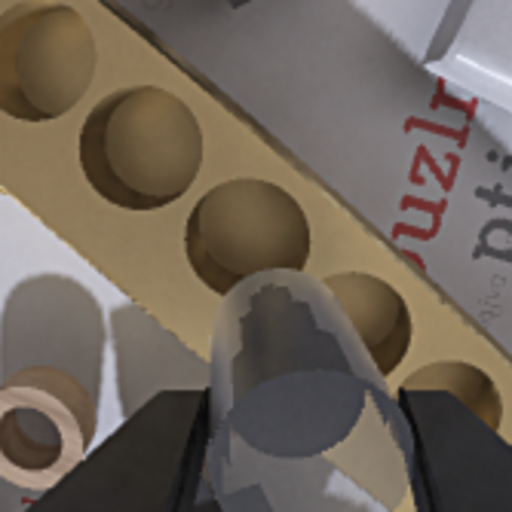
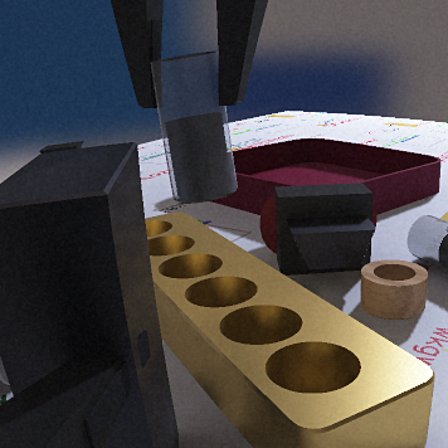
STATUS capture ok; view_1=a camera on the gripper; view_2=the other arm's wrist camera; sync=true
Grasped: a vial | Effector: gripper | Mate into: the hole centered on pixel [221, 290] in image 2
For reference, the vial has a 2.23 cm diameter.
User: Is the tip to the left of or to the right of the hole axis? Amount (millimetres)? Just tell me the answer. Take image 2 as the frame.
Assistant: 2 mm left
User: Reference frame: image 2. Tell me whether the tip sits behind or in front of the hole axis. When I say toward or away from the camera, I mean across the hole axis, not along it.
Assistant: Behind
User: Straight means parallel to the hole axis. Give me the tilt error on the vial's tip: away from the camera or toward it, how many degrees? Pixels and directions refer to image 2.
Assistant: Toward the camera, 3°
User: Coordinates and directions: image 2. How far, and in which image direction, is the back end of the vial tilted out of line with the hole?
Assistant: 6° to the left
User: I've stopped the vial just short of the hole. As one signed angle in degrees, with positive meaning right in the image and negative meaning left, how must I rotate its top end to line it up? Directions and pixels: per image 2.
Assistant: 6°
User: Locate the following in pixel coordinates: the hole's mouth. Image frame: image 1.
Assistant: (247,240)
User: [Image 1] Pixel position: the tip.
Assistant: (279,333)
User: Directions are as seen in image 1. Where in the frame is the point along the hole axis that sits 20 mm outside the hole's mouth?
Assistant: (239,262)
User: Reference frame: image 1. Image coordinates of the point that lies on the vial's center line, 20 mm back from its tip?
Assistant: (290,376)
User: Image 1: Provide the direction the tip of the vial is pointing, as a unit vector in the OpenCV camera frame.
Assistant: [-0.11, -0.31, 0.94]
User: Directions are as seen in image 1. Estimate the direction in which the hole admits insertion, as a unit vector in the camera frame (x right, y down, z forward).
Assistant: [0.00, -0.32, 0.95]
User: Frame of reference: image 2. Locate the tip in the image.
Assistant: (206,195)
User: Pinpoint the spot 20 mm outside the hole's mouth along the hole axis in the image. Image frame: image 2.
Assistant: (216,235)
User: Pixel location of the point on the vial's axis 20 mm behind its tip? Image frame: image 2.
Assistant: (196,137)
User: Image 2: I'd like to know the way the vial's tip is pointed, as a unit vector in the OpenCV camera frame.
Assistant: [0.11, 0.90, 0.42]
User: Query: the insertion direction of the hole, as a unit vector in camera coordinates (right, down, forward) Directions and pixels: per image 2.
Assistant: [0.00, 0.90, 0.44]
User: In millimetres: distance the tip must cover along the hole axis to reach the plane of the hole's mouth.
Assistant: 31 mm
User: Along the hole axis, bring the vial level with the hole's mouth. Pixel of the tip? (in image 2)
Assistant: (212,278)
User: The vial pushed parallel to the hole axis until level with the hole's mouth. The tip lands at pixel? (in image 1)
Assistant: (283,286)
